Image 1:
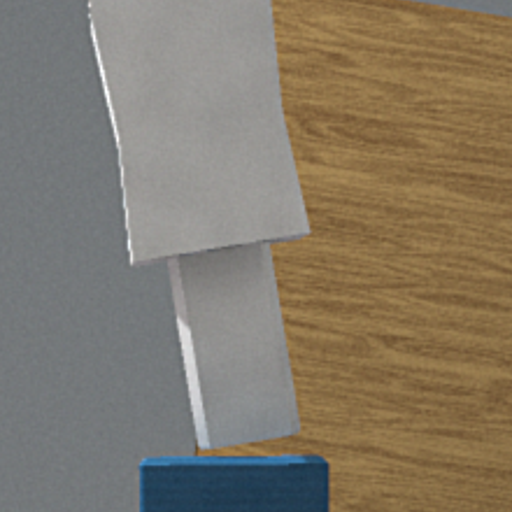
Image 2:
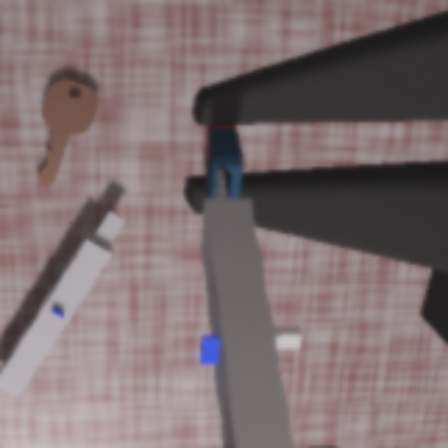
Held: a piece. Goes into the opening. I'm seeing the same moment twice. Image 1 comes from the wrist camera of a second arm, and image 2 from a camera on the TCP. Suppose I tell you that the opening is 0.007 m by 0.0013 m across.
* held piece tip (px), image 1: (250, 441)
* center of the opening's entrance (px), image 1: (233, 456)
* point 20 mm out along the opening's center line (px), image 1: (230, 132)
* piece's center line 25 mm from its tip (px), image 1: (183, 44)
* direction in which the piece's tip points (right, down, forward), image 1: [0.17, 0.99, 0.04]
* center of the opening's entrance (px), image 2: (226, 186)
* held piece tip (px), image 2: (219, 182)
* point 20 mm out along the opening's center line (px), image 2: (235, 243)
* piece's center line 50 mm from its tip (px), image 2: (249, 396)
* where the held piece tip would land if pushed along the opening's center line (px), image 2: (219, 180)
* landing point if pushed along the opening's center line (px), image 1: (250, 456)

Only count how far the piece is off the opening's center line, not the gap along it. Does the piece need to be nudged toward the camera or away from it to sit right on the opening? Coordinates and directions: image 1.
Toward it

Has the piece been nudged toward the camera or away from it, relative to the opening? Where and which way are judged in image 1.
Away from it

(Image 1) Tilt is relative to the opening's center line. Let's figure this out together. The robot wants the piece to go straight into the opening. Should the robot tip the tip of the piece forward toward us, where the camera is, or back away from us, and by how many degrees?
Forward toward us, 2 degrees.

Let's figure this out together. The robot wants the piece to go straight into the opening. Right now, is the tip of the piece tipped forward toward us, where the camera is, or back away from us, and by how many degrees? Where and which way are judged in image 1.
Back away from us, 2 degrees.

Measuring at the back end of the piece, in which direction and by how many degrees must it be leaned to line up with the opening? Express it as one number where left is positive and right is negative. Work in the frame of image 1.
-9°

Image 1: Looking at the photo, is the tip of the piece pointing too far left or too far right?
It's pointing too far right.

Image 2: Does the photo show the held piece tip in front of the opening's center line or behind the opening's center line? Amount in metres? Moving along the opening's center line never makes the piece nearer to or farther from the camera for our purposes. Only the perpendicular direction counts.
in front, 0.0014 m

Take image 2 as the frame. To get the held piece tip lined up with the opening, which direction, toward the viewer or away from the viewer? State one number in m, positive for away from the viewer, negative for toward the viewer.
0.0014

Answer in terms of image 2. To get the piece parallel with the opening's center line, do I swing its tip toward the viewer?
no

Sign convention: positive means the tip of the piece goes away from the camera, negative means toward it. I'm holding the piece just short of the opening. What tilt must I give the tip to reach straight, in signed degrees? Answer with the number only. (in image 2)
9

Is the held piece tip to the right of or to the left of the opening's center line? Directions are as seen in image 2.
left
